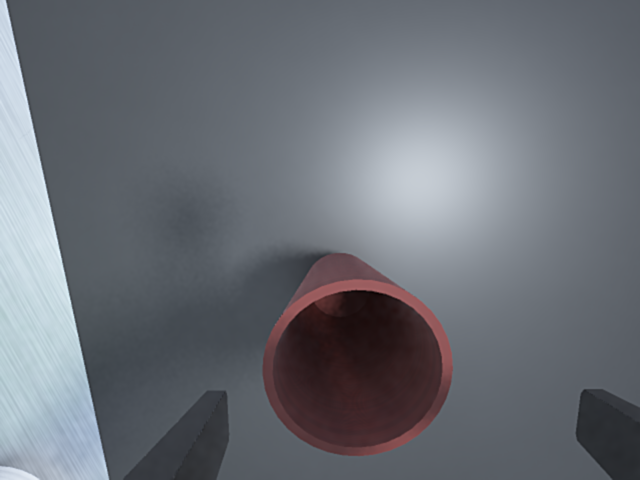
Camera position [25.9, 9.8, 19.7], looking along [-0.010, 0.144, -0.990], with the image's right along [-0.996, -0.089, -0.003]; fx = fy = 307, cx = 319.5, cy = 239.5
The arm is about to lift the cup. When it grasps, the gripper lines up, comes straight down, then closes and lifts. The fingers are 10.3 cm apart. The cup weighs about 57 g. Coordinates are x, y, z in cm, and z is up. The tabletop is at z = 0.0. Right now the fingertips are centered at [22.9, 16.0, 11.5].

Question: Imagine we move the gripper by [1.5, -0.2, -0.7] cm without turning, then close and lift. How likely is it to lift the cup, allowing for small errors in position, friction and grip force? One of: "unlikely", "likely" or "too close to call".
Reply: unlikely

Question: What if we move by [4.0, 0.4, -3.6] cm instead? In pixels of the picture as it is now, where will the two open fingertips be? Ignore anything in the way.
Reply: [156, 353] and [407, 352]

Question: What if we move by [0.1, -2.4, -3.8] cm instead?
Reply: [255, 294] and [509, 293]

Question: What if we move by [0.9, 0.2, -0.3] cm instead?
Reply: [203, 409] and [539, 408]
